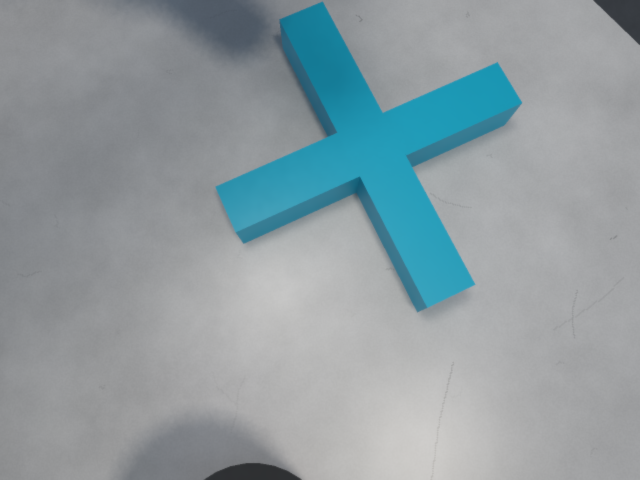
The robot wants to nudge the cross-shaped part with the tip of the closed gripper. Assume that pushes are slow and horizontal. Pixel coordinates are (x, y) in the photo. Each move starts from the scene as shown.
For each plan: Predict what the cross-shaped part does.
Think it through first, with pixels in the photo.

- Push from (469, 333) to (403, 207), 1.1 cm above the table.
Center of mass: (369, 154)
Looking along the push, its line passes 0.3 cm right of the center of mass.
That leaves almost no lever to turn it.
Answer: It slides along with almost no turn.

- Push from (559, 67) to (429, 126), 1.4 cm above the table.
Center of mass: (369, 154)
The line of the push goes through the center of mass.
That leaves almost no lever to turn it.
Answer: It slides along with almost no turn.

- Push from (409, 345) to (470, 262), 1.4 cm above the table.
Center of mass: (369, 154)
Looking along the push, its line passes 6.7 cm right of the center of mass.
Pushing on the right turns it counterclockwise.
Answer: It slides, and turns counterclockwise by about 20° (seen from above).

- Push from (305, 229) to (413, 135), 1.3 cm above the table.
Center of mass: (369, 154)
Looking along the push, its line passes 0.7 cm right of the center of mass.
Pushing on the right turns it counterclockwise.
Answer: It slides, and turns counterclockwise by about 20° (seen from above).

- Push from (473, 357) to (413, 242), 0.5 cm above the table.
Center of mass: (369, 154)
Looking along the push, its line passes 0.1 cm right of the center of mass.
That leaves almost no lever to turn it.
Answer: It slides along with almost no turn.

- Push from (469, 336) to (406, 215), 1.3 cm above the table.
Center of mass: (369, 154)
Looking along the push, its line passes 0.2 cm right of the center of mass.
That leaves almost no lever to turn it.
Answer: It slides along with almost no turn.
